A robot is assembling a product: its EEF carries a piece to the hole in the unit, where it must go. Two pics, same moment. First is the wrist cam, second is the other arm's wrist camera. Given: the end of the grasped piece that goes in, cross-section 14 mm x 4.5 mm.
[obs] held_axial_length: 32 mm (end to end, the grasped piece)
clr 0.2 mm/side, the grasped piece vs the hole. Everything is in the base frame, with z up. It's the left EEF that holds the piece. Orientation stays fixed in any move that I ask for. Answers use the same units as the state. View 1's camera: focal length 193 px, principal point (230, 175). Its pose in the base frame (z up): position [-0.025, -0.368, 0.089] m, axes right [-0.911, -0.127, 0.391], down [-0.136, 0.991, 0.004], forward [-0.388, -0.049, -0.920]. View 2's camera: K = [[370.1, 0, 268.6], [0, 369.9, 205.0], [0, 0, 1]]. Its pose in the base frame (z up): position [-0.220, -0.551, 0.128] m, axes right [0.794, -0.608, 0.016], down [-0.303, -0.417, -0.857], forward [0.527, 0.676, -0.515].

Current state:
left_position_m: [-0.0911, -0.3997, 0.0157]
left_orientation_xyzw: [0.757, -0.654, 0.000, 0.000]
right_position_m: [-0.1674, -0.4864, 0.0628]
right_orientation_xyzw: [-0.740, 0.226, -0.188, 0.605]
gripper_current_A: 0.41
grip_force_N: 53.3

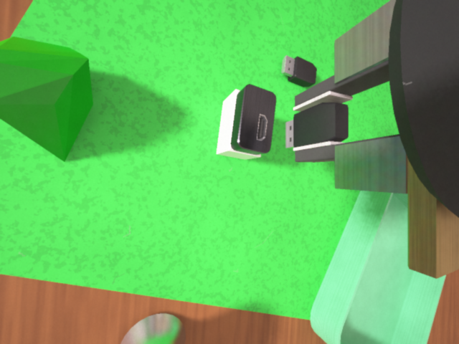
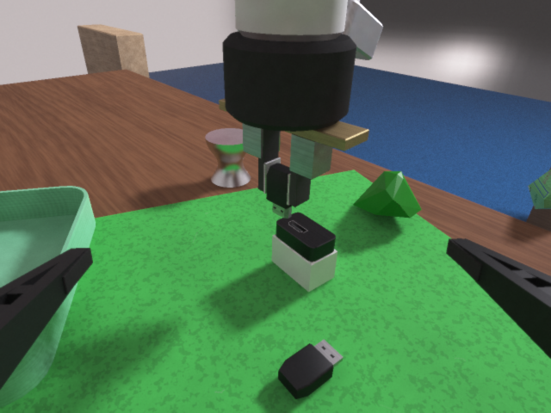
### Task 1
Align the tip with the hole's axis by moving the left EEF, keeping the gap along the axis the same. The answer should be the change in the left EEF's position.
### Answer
[0.0106, -0.0045, 0.0000]
